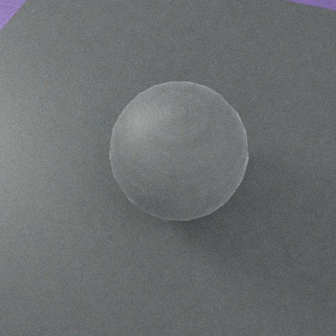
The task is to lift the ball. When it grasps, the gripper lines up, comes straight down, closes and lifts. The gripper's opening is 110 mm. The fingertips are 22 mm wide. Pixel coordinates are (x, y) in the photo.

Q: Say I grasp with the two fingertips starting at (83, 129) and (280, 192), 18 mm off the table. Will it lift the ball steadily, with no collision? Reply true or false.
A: true
